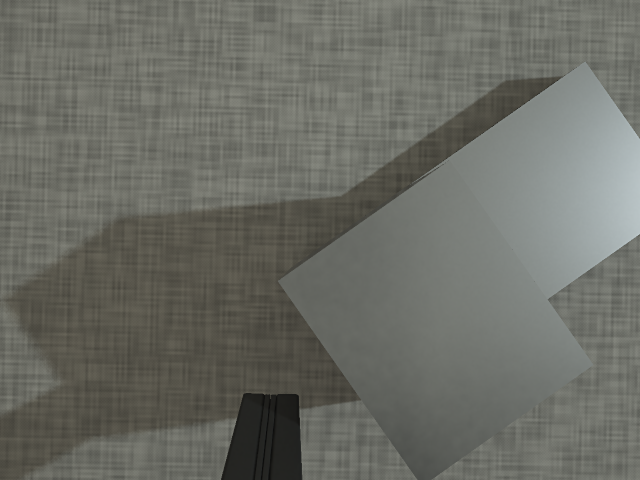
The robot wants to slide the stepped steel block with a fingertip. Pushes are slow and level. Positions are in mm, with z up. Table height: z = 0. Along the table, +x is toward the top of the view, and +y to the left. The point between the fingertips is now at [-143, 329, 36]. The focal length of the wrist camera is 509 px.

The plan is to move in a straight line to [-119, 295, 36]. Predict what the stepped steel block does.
It slides along with almost no turn.

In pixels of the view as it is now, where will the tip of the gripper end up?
[413, 311]

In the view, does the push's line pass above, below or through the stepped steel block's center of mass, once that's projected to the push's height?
Through it

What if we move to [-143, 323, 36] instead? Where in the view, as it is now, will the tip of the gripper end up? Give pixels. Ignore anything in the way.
[295, 410]

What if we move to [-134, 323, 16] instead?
[300, 355]

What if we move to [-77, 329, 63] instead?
[259, 108]
